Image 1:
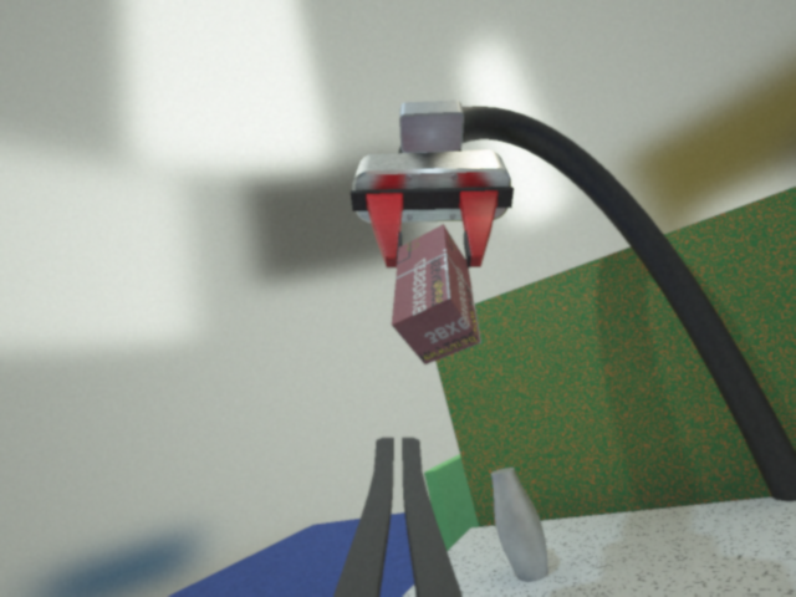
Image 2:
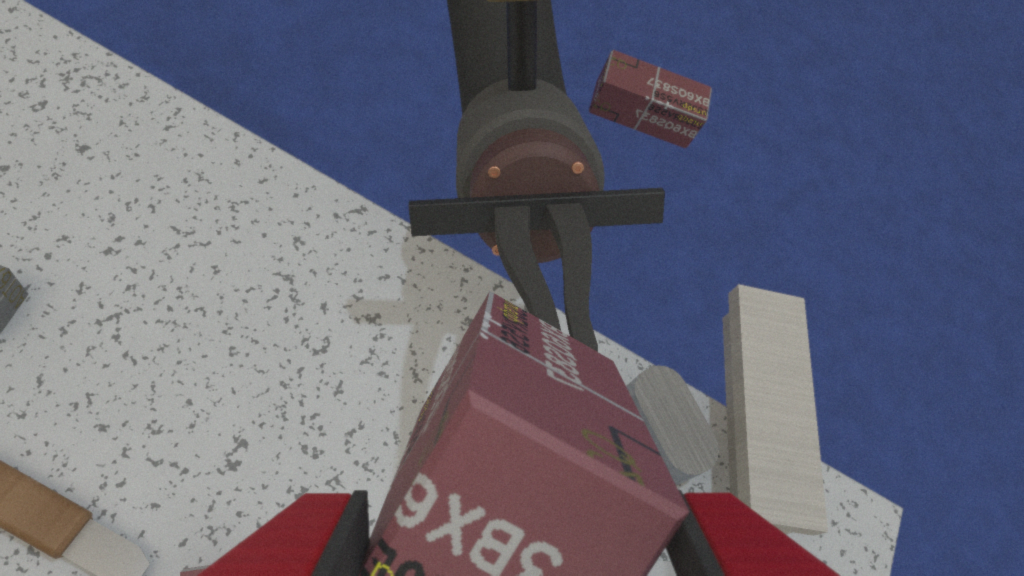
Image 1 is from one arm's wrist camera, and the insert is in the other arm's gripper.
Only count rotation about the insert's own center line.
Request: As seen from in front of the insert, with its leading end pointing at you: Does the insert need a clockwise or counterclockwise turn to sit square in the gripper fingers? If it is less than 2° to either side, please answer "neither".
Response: Clockwise

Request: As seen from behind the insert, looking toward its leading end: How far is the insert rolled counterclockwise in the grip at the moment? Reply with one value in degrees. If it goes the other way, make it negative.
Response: -30

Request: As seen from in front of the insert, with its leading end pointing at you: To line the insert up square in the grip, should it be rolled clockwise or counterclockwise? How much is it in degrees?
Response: 30° clockwise

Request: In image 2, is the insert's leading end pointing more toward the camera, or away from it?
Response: Away

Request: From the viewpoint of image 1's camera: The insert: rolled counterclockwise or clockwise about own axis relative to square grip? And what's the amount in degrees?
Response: 30° counterclockwise
